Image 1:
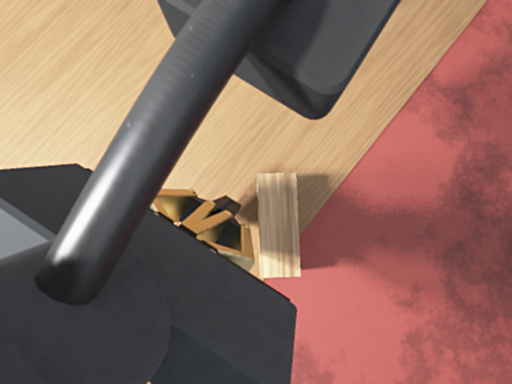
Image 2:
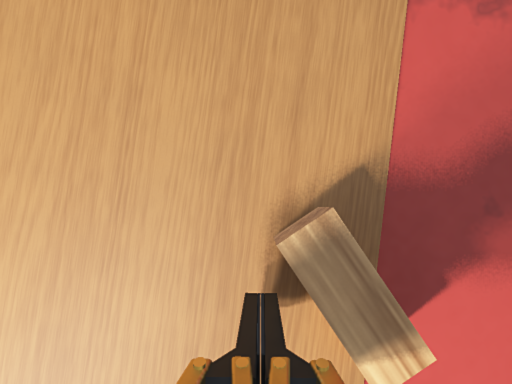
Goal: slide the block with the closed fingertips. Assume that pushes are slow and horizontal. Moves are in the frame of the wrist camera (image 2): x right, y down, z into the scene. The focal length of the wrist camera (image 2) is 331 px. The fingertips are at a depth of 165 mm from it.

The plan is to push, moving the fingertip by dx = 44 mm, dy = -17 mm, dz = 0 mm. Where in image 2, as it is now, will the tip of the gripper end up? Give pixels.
(349, 275)

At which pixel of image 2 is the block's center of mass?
(344, 290)

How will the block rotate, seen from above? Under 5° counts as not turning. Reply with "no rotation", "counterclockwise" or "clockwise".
clockwise
